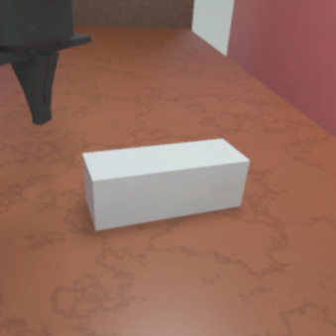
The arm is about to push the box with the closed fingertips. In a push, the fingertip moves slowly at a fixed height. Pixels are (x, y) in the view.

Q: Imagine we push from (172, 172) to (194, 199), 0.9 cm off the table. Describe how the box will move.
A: It slides, and turns clockwise by about 35° (seen from above).
